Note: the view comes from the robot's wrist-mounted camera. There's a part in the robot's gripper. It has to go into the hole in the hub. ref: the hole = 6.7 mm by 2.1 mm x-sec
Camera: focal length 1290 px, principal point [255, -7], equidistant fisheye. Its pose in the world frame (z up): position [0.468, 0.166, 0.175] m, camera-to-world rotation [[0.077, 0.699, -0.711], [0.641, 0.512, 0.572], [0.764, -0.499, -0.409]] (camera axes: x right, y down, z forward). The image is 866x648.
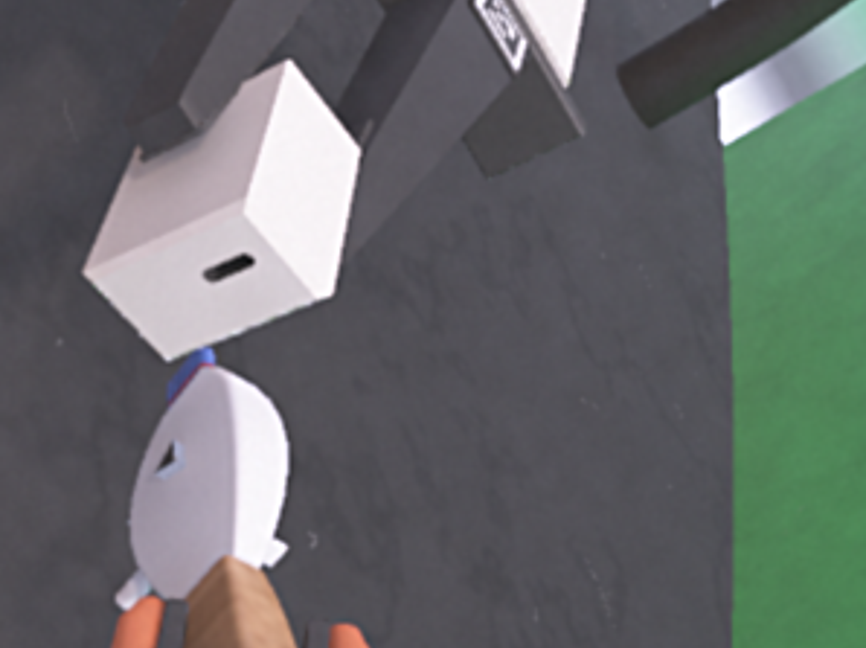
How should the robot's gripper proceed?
Swing the part's rear end 11.9° to the left and 20.8° away from the viewer, pivoting on its tip. Twist it 18.3° clockwise, as seen from its rear end. Move the part 0.8 mm to the right and 1.1 mm toward the viewer. Then guide it straight in.

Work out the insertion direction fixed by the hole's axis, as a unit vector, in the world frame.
[-0.93, 0.36, 0.03]

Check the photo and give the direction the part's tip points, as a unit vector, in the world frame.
[-0.85, 0.37, -0.38]

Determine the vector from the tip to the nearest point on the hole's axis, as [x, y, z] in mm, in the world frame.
[0.0, 0.0, 1.4]

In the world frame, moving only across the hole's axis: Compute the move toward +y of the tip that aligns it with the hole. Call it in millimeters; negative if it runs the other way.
0.0

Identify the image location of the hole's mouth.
[228, 268]

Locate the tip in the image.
[189, 370]

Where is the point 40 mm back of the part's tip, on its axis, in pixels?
[228, 636]

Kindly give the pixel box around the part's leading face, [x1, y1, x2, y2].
[166, 345, 212, 395]

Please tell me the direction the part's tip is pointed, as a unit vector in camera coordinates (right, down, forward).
[-0.11, -0.21, 0.97]

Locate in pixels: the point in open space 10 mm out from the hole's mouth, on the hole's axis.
[209, 333]

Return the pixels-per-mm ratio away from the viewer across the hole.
6.9

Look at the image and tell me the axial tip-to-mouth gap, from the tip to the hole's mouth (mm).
14.7 mm

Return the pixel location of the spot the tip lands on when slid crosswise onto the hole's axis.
[199, 366]

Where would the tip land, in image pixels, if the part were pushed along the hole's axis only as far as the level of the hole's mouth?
[219, 273]
